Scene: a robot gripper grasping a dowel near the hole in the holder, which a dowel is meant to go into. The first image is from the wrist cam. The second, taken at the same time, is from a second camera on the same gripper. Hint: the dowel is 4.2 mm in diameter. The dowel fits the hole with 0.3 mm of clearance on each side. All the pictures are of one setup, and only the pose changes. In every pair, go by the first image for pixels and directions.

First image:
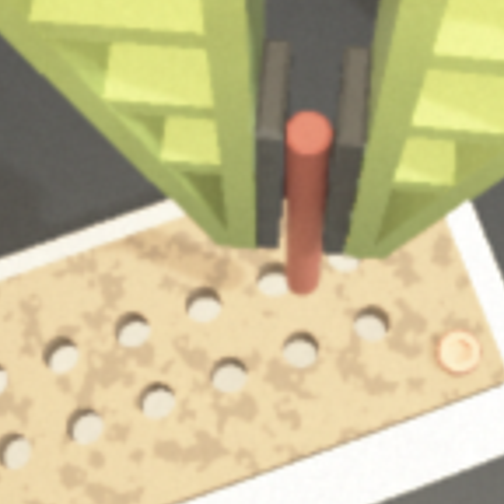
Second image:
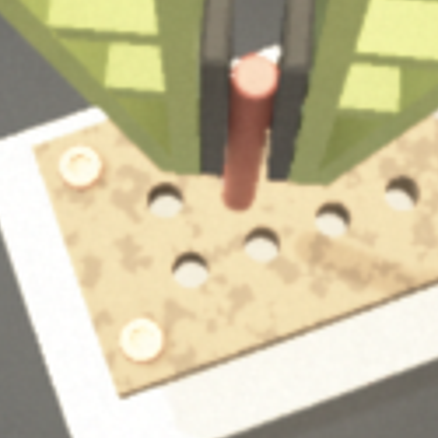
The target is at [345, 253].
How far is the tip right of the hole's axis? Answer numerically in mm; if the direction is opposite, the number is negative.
-6.0

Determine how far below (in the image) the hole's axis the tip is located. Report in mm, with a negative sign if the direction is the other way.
6.6

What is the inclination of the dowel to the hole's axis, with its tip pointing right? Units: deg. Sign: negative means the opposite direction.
1

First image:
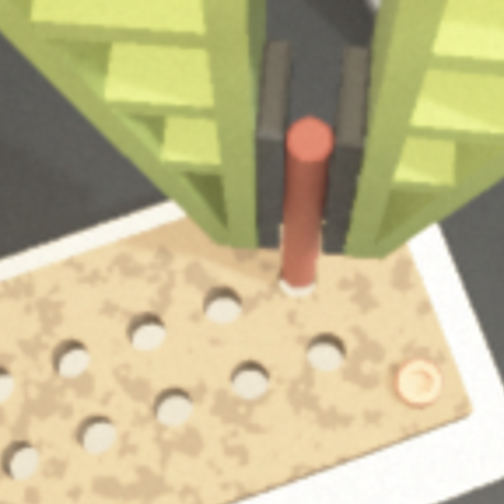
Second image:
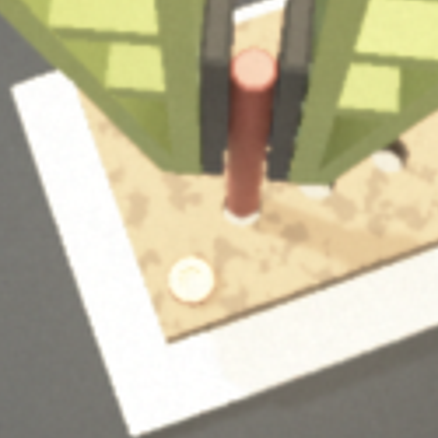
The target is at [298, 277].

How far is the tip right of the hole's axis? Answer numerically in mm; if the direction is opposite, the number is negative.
0.0

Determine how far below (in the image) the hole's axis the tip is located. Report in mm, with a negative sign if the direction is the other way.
0.0

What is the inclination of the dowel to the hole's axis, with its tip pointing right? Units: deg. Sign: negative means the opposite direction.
0

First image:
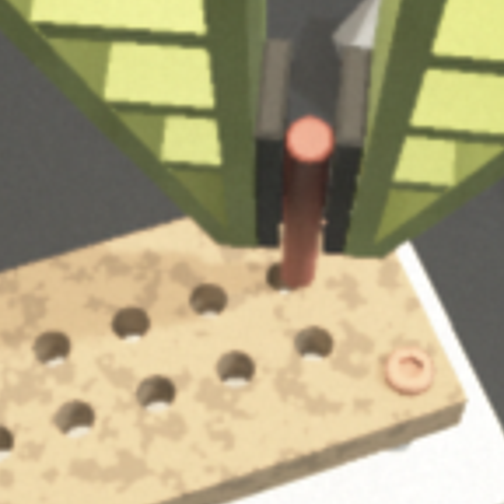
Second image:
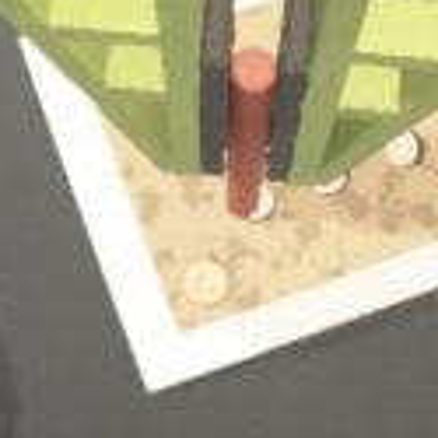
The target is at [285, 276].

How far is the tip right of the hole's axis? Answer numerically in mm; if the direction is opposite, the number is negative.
1.6

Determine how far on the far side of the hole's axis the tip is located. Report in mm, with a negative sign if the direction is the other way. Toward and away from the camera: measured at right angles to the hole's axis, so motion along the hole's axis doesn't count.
-0.1
